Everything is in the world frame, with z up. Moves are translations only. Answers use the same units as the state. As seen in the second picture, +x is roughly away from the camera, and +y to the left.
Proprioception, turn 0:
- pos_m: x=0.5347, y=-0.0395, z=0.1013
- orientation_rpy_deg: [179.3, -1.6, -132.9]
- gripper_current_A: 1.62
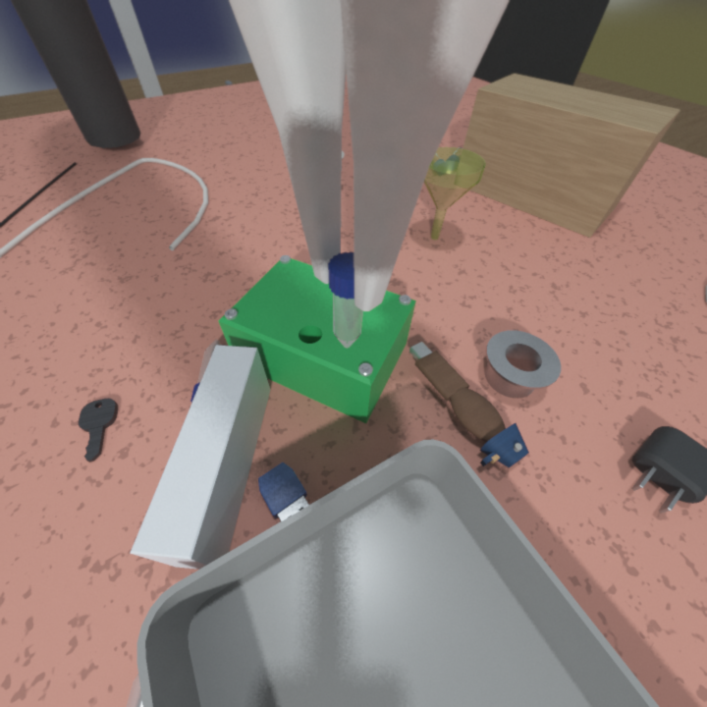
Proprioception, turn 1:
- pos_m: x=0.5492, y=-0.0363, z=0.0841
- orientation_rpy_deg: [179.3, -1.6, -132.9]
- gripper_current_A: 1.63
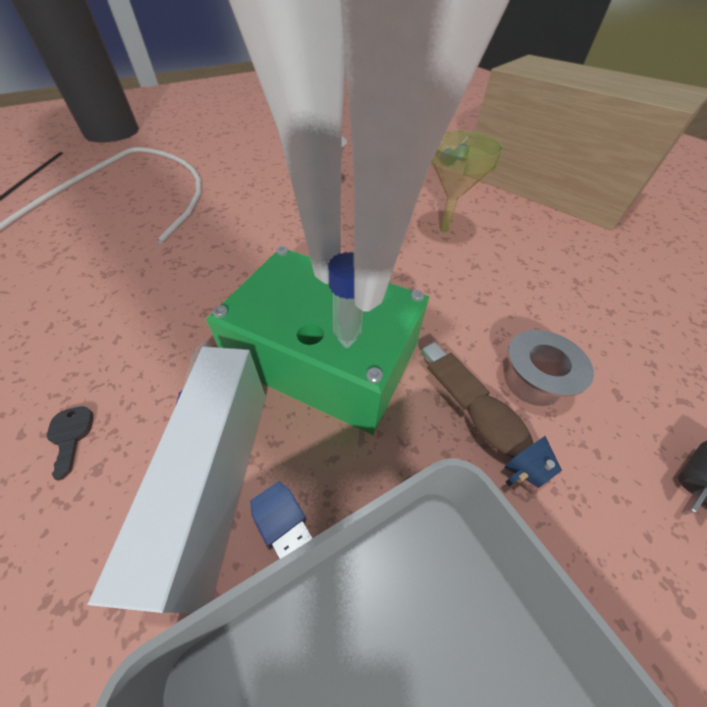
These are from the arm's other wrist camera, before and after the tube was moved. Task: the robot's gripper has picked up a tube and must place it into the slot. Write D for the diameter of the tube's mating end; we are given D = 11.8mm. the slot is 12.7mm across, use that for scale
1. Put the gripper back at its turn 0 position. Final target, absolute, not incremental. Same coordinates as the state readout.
x=0.5347, y=-0.0395, z=0.1013

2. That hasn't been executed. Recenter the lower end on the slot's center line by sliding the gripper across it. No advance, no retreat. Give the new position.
x=0.5557, y=-0.0189, z=0.0841
